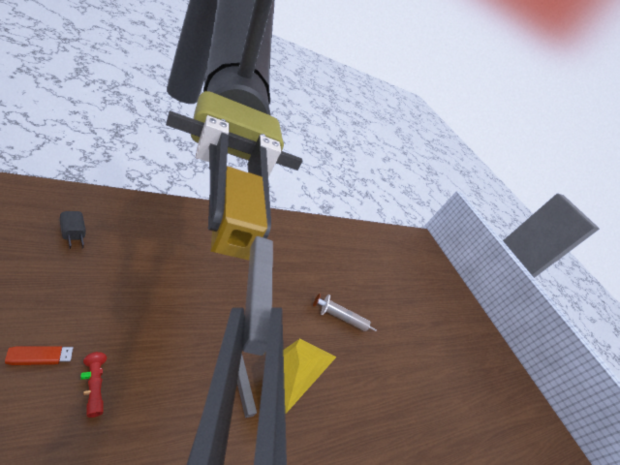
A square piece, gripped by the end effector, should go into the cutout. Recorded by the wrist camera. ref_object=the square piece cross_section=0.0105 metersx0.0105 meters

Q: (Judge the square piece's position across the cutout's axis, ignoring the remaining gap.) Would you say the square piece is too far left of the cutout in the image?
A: No

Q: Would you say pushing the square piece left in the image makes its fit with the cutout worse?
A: No

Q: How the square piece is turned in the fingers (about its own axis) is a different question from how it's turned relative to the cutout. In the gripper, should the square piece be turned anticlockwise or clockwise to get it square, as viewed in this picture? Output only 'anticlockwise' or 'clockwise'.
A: anticlockwise

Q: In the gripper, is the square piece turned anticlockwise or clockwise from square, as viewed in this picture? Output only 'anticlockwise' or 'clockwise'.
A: clockwise

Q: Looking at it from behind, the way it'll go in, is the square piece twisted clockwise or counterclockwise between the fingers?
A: clockwise

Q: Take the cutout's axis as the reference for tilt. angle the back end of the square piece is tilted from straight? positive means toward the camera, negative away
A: +2°

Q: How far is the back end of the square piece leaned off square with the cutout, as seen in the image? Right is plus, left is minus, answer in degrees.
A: -5°

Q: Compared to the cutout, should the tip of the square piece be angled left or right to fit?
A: Left.

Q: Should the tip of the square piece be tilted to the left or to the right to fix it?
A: The tip should be tilted to the left.

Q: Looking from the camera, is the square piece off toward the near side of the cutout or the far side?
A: Near side

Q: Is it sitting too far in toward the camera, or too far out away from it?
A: Too far in toward the camera

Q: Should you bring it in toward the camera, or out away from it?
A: Out away from it
